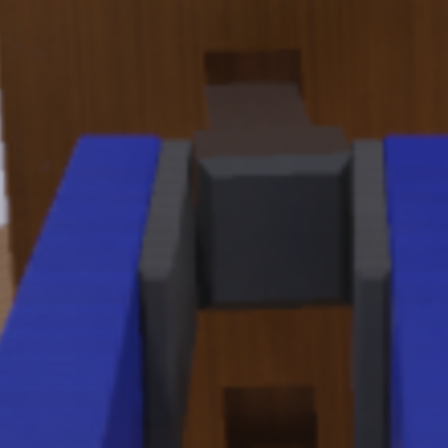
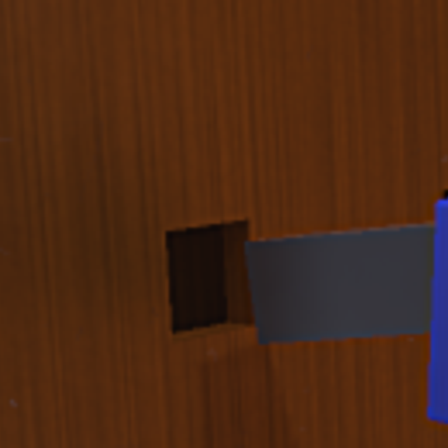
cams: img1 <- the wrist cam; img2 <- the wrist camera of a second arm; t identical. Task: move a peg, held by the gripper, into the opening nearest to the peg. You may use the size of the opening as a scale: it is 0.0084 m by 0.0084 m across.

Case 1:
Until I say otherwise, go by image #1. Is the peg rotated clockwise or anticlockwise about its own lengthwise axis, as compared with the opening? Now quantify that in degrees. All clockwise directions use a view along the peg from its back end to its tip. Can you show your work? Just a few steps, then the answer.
Across its tip, its midline runs from [205, 130] to [295, 127]
Matched to the opening, that would run from [205, 131] to [295, 125]
So it's rolled about 2° clockwise
Answer: Clockwise, 2°
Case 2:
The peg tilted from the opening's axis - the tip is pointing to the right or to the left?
Left
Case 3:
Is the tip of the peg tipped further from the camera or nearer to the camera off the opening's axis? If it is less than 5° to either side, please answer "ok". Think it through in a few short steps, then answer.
Tip at [250, 128]
20 mm back along its center line: [267, 197]
If it were straight, that would be at [235, 236]
The difference has a component of 40.8 px nearer to the camera
At about 13.1 px/mm, that's 40.8 / 13.1 = 3.1 mm
Its back end leans asin(3.1 / 20) = 9° that way, so its tip points further from the camera
Answer: Further
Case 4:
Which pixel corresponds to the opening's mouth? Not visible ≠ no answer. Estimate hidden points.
[254, 96]
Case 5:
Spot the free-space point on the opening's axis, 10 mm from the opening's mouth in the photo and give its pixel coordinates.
[248, 142]
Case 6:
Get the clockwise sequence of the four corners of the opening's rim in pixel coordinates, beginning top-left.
[203, 51], [301, 49], [305, 141], [208, 144]
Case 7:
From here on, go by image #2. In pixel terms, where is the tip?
[283, 288]
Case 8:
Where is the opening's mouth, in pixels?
[211, 280]
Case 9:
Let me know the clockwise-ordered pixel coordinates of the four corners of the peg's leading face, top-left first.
[243, 242], [307, 233], [321, 331], [258, 344]
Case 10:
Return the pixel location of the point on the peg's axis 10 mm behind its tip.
[397, 279]
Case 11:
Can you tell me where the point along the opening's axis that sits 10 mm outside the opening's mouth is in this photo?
[311, 292]
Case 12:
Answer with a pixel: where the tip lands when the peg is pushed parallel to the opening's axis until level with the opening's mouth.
[211, 279]
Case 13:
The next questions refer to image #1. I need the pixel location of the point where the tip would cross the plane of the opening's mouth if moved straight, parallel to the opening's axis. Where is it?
[254, 96]
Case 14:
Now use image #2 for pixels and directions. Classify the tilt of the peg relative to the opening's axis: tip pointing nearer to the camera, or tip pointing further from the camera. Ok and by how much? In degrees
Nearer, 5°
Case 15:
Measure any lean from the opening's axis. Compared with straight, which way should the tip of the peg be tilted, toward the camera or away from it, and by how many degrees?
Away from the camera, 5°
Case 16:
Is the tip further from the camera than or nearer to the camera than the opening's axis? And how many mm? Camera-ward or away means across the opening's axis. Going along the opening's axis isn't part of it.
0.0 mm
